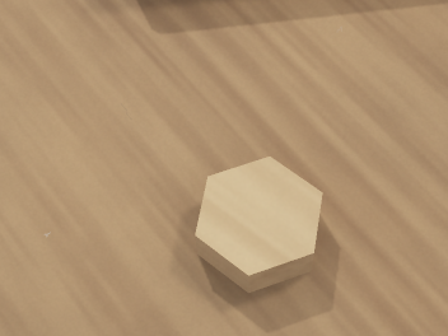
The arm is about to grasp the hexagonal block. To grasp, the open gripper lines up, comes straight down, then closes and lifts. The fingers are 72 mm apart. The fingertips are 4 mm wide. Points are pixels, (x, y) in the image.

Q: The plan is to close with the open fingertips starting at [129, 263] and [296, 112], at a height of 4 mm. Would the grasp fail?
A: Yes.
